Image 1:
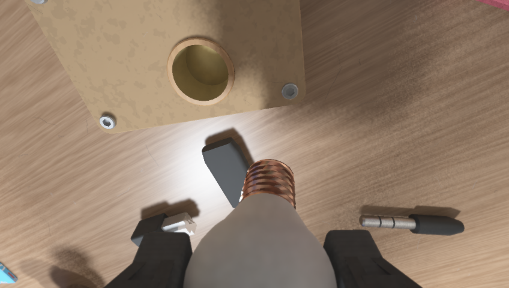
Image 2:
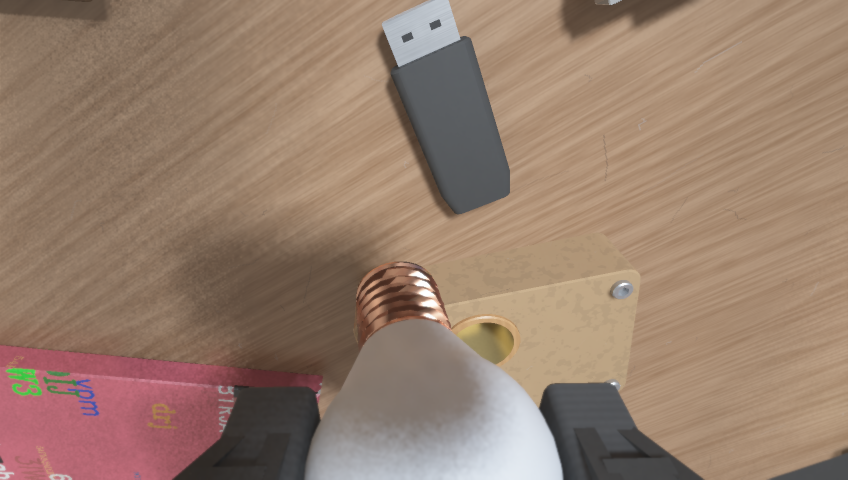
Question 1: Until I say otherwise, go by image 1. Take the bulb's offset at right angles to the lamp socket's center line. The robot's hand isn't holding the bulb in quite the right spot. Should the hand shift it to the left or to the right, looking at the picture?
It should shift it to the left.

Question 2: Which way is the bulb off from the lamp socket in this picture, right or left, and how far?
Right, 28.5 mm

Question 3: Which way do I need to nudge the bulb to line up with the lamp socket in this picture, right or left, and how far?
Left, 28.5 mm

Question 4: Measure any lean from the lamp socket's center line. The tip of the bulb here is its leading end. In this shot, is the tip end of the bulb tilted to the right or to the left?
It's tilted to the right.

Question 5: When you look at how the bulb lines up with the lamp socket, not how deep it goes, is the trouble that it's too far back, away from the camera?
Yes

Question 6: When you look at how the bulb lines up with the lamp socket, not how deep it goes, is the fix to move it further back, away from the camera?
No

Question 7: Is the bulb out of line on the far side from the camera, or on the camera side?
On the far side from the camera, 26.9 mm.
